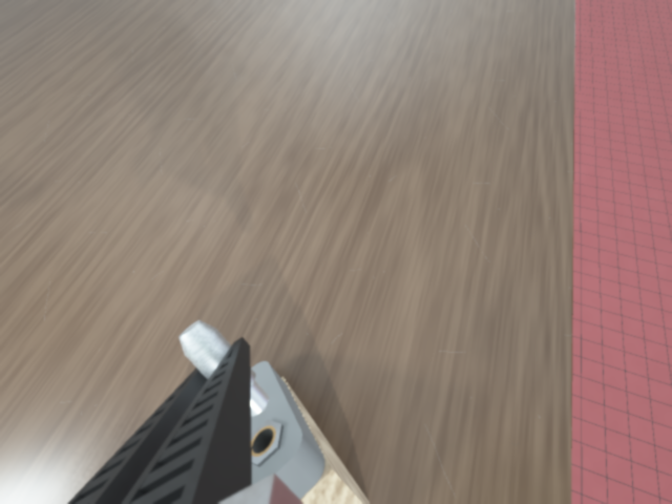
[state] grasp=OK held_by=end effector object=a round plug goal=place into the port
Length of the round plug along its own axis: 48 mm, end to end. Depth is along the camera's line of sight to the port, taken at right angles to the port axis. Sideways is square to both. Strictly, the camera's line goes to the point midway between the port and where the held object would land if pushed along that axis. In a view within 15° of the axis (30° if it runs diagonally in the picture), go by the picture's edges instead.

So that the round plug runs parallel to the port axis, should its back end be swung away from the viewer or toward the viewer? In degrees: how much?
toward, 10°
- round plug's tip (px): (261, 407)
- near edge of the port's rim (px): (268, 446)
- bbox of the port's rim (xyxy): [252, 428, 273, 453]
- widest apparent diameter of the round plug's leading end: 19 px
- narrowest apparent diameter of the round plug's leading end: 8 px
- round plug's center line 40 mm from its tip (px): (202, 343)
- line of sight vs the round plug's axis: 64°
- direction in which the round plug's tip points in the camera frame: [0.56, 0.80, 0.23]
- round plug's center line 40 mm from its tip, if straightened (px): (205, 347)
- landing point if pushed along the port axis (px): (281, 429)
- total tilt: 10°
